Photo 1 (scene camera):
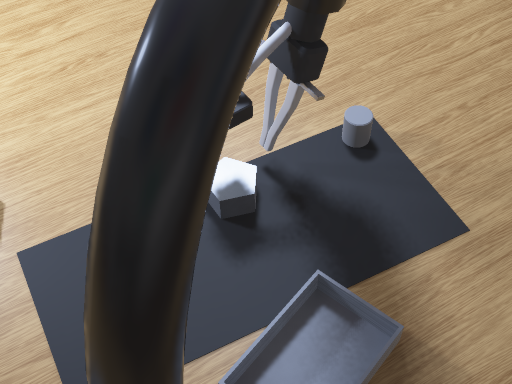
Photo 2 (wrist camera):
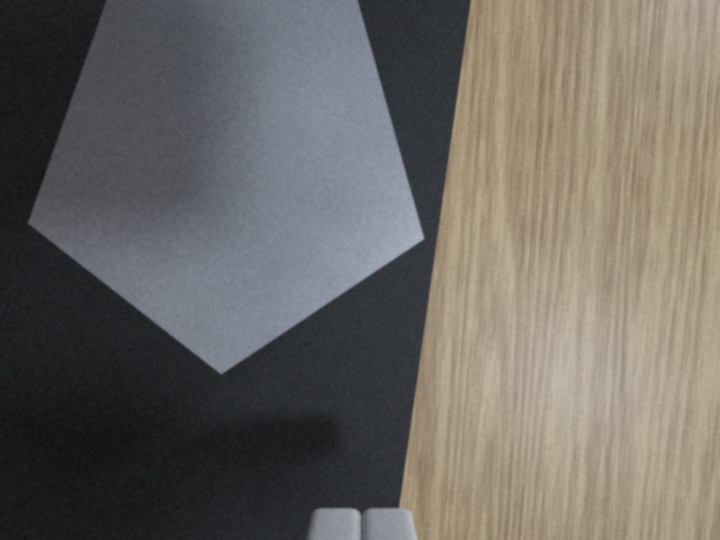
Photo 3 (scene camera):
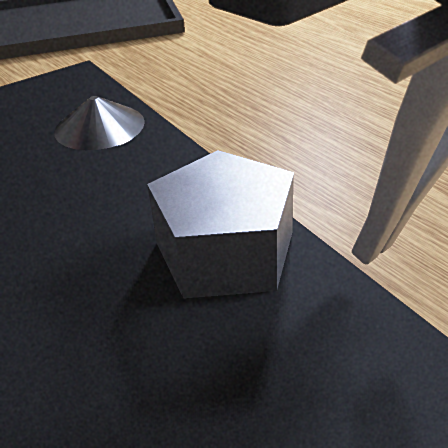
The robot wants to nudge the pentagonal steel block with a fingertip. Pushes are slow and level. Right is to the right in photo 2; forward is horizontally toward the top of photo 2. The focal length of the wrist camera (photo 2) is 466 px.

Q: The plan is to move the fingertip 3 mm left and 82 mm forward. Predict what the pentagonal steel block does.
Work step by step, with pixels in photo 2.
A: The push goes from (361, 527) to (346, 103).
In photo 2, it goes mostly up.
The center of mass is at (252, 183). Projected to the push's height, it's at (238, 173).
The push's line passes right of the center of mass.
Pushing up, right of the center of mass, turns it counterclockwise.
Answer: It slides, and turns counterclockwise by about 40° (seen from above).

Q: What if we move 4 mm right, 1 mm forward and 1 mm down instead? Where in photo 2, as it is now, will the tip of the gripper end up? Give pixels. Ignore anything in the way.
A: (381, 518)
